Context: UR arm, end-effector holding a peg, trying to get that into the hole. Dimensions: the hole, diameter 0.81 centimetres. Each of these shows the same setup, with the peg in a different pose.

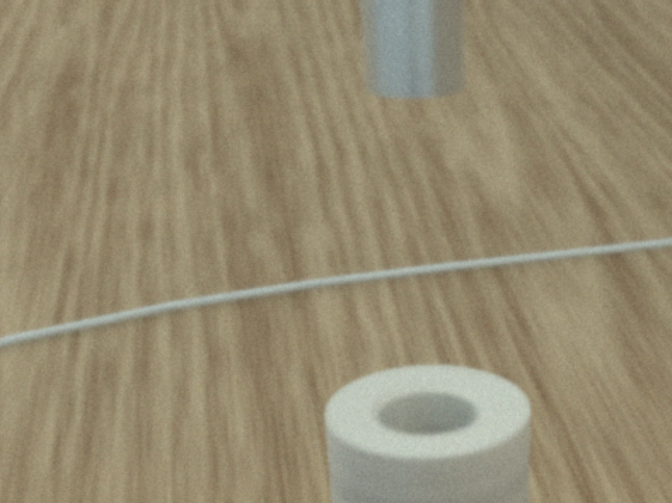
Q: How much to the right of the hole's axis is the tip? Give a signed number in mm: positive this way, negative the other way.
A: -0.2
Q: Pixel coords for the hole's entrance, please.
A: (427, 408)

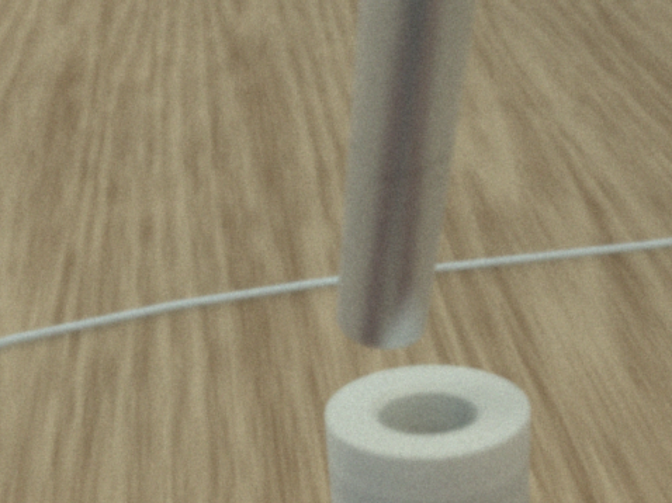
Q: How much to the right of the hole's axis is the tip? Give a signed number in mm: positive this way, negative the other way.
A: -3.3
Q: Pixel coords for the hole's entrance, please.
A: (427, 408)

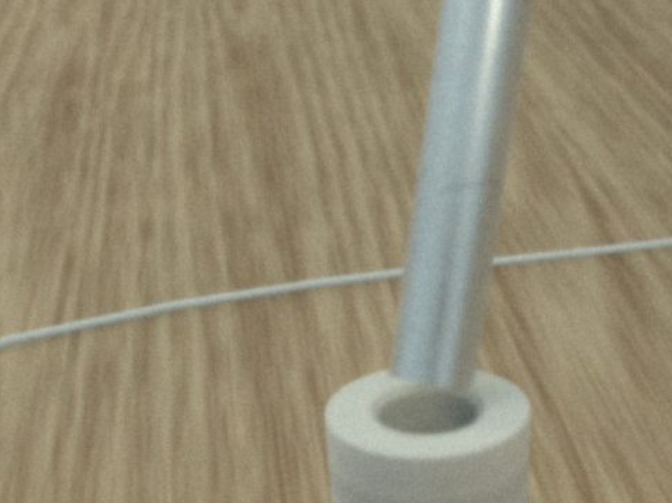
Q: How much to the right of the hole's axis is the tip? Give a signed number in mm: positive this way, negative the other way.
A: +0.3
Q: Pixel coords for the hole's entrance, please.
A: (427, 408)

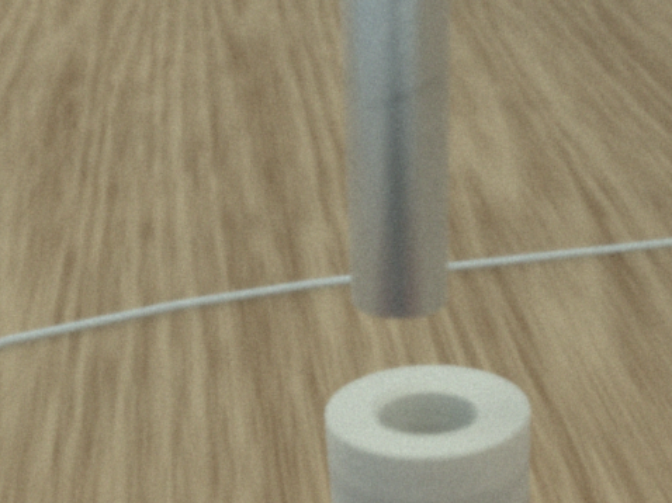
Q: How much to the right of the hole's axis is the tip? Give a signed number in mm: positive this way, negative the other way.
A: -1.8
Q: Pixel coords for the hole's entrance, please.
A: (427, 408)

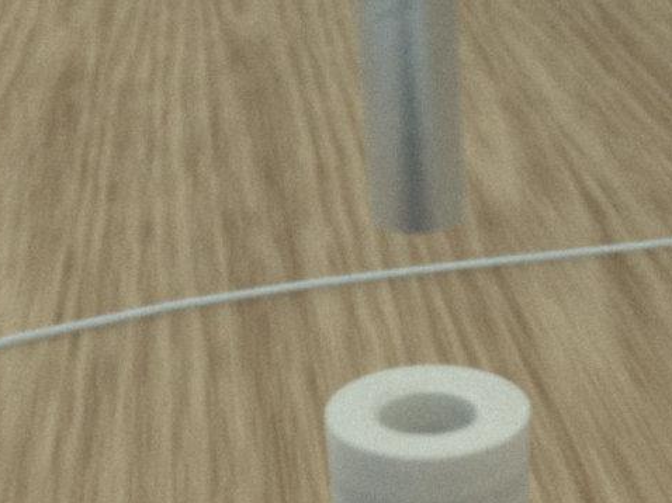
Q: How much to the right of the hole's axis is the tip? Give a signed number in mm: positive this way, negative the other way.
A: -0.2
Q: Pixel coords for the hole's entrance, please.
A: (427, 408)

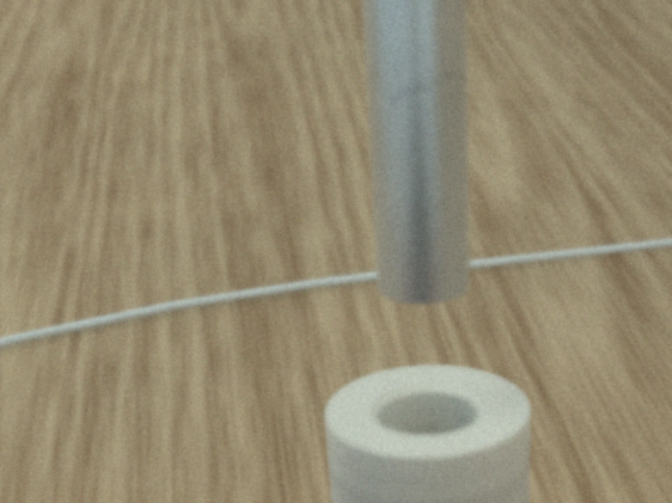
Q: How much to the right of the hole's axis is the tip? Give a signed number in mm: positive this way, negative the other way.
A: 0.0
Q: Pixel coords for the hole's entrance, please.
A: (427, 408)

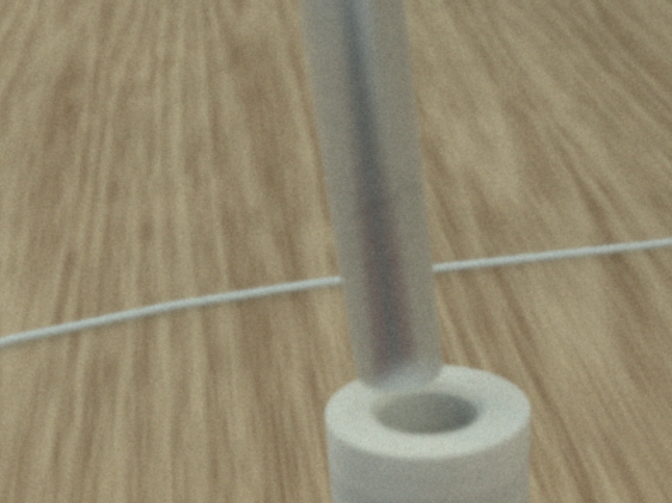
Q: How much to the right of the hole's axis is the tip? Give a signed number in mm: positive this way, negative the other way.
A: -2.2
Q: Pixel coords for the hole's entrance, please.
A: (427, 408)

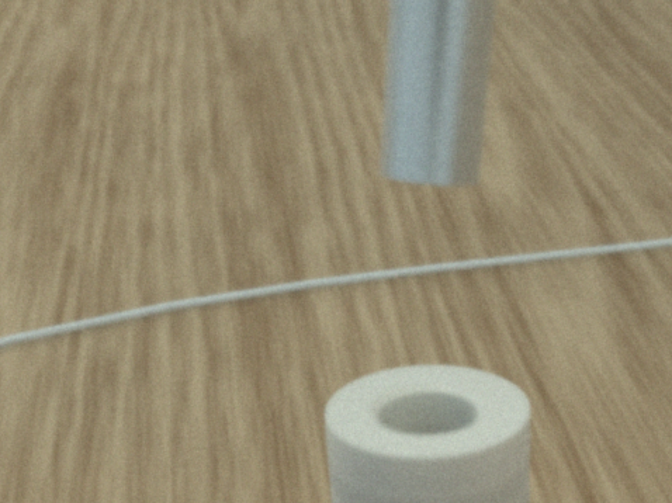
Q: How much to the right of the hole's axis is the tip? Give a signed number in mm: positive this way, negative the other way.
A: +0.6
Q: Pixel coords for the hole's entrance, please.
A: (427, 408)
